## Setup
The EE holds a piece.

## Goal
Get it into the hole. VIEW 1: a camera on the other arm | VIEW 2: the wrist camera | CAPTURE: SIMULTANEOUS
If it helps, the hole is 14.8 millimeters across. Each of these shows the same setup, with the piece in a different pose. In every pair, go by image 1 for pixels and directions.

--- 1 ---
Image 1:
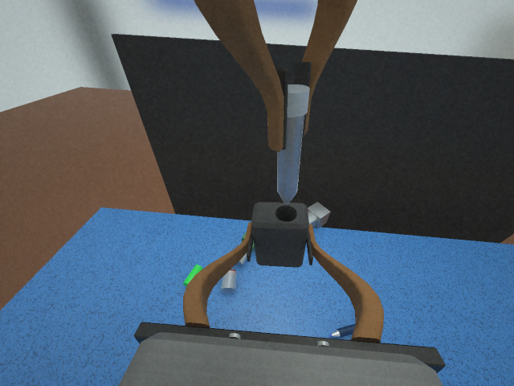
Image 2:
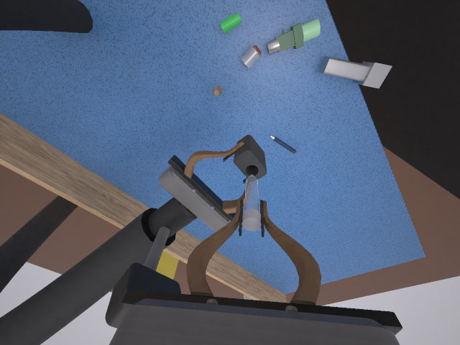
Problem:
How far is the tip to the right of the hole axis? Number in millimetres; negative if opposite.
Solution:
0.0
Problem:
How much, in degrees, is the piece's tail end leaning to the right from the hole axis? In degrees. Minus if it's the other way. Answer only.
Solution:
0
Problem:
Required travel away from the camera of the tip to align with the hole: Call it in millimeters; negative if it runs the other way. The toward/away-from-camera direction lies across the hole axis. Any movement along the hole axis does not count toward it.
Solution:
0.0
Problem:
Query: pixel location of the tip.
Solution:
(286, 202)
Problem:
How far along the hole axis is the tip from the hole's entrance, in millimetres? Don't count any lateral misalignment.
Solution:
9.9 mm

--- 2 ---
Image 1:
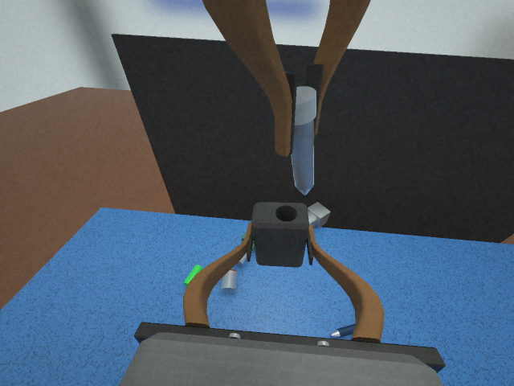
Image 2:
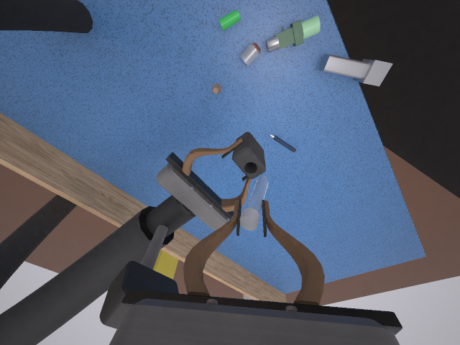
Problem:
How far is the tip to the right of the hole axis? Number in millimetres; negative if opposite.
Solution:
+11.3
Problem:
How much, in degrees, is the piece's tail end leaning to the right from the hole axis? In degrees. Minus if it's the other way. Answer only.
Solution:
-7
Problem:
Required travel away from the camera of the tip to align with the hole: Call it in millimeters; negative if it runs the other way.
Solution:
-10.6
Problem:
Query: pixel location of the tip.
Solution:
(304, 193)
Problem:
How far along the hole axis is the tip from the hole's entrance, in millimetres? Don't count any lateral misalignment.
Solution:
10.2 mm

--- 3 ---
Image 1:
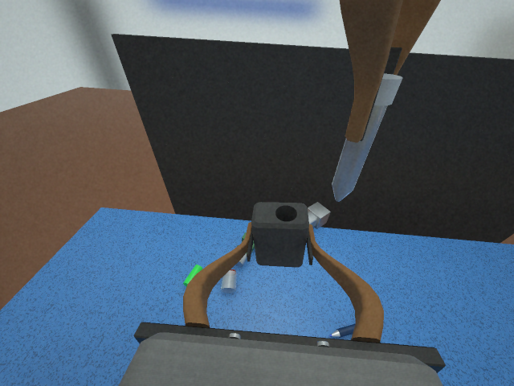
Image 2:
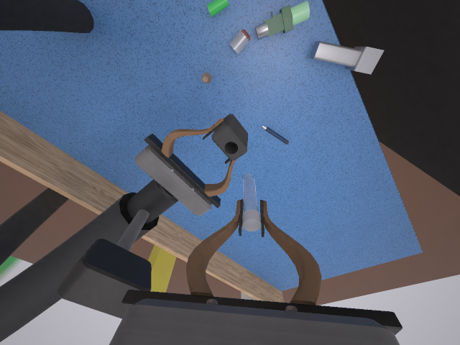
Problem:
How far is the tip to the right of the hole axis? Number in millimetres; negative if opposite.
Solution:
+30.6
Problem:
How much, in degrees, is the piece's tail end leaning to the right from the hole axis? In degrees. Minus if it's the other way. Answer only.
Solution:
+3
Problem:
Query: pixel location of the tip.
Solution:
(337, 199)
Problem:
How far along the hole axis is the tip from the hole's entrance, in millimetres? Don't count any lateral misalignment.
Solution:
13.2 mm

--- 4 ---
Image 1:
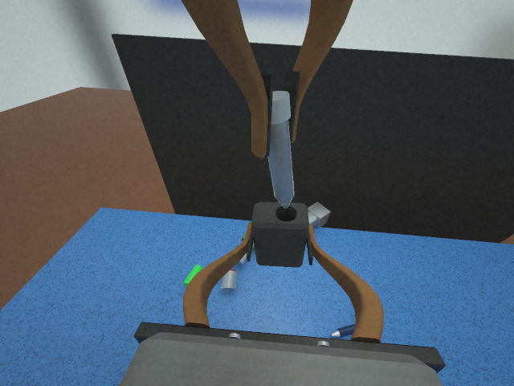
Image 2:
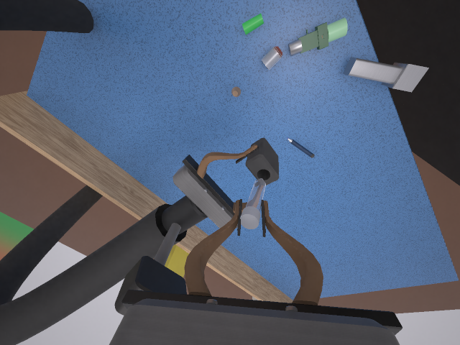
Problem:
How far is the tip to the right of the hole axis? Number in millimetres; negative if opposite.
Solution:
-0.4
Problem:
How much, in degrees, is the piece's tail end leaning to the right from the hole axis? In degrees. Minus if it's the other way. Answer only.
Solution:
-7
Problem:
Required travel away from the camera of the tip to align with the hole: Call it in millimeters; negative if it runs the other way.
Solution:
+1.9
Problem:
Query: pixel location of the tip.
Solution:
(285, 206)
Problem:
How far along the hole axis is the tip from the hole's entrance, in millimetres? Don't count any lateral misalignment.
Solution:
8.1 mm

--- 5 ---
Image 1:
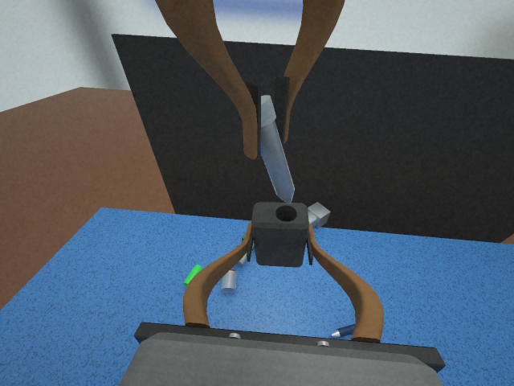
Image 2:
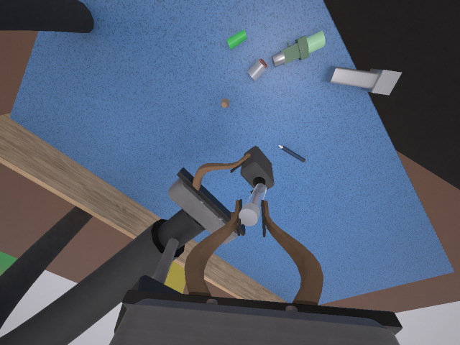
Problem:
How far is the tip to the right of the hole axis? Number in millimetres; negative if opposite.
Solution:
+1.6
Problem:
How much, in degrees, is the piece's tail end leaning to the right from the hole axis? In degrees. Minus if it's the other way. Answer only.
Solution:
-16
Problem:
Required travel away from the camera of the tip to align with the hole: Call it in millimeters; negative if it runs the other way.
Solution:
-3.7
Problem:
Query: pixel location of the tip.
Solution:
(289, 202)
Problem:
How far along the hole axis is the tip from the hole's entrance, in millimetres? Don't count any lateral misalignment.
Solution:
6.5 mm

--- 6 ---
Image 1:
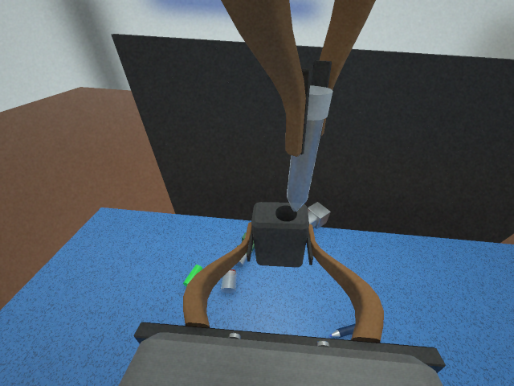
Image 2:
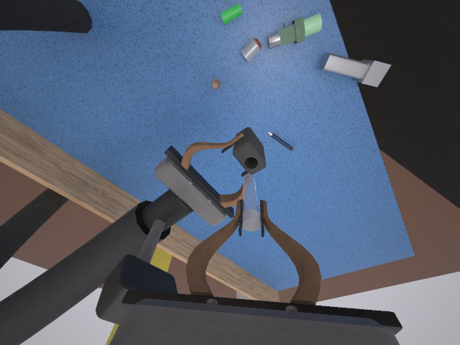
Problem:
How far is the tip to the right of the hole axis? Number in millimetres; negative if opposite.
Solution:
+5.5
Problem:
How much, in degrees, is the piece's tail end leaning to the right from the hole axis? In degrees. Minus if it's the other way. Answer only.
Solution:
+3
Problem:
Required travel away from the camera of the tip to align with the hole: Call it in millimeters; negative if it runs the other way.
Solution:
+6.2
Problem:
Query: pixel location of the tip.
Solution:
(295, 209)
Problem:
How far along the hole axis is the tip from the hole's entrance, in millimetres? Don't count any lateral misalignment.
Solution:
10.5 mm
